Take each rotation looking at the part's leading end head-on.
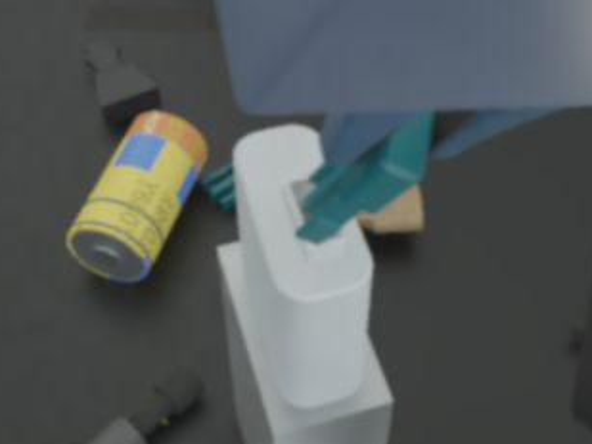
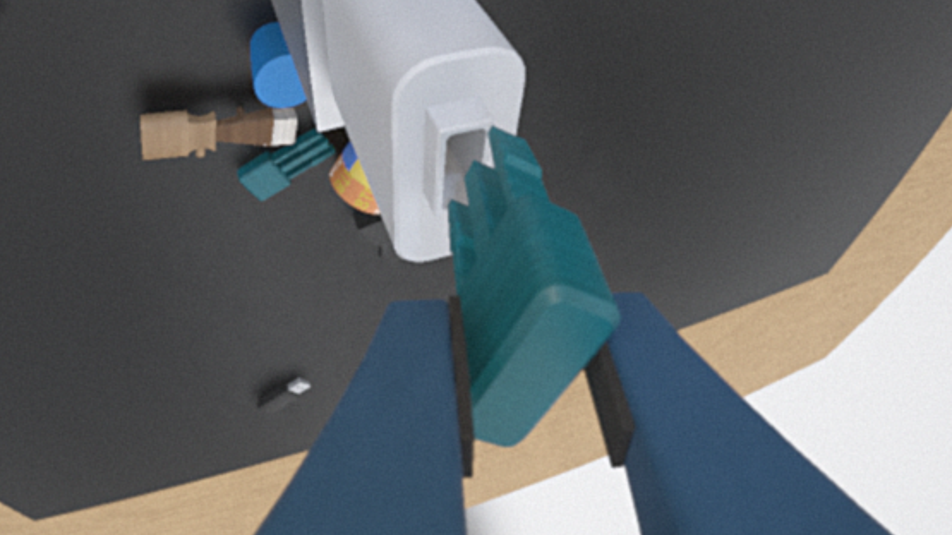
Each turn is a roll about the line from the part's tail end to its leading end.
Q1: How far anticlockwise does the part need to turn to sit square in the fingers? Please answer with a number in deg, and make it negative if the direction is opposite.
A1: -27
